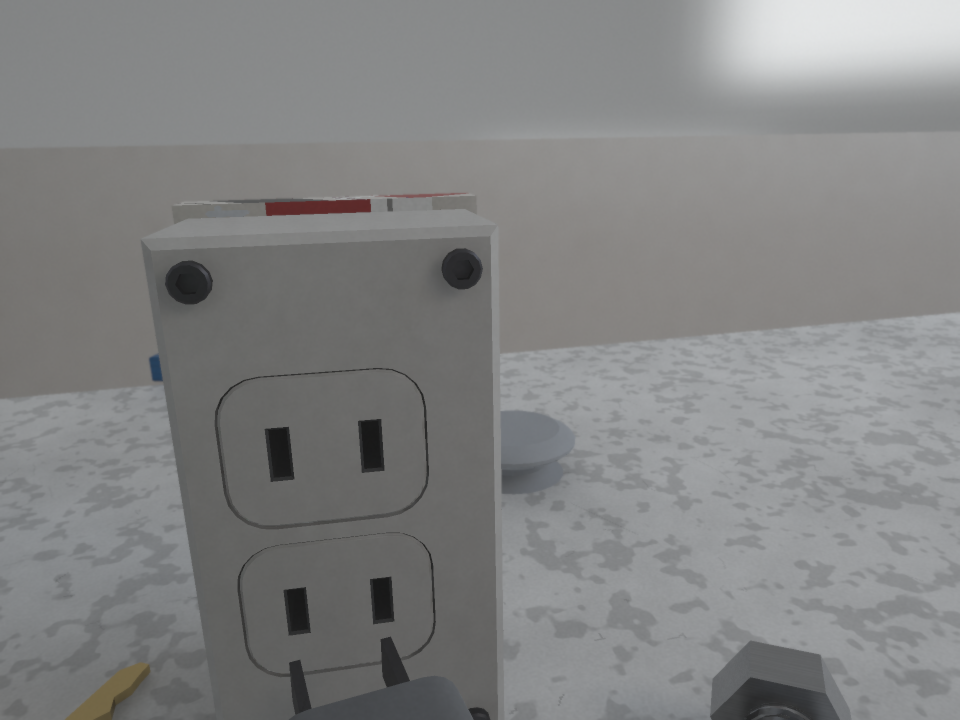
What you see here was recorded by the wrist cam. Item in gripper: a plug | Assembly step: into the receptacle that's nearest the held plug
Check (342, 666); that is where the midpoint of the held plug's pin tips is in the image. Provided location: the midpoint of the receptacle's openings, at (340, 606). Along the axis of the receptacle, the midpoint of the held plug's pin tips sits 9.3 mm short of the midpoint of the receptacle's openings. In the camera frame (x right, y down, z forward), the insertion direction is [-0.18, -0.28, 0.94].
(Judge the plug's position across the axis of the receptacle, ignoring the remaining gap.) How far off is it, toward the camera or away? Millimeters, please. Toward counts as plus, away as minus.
-3.3 mm
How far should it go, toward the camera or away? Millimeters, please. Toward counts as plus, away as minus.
+3.3 mm
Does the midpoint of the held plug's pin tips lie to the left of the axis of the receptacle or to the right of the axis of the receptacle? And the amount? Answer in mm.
right, 0.3 mm
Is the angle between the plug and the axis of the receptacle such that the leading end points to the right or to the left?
left
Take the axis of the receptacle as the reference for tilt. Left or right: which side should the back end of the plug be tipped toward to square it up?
Left
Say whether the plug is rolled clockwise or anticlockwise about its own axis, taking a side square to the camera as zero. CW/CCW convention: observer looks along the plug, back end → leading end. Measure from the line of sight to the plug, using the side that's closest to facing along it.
clockwise
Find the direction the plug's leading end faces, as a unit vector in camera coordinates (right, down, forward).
[-0.38, -0.25, 0.89]
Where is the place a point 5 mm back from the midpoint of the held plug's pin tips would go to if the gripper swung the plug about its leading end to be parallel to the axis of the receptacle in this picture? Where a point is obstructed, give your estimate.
(341, 692)
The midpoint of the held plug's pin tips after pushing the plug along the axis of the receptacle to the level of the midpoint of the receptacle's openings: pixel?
(342, 624)
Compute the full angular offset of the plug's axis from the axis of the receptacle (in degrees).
12°
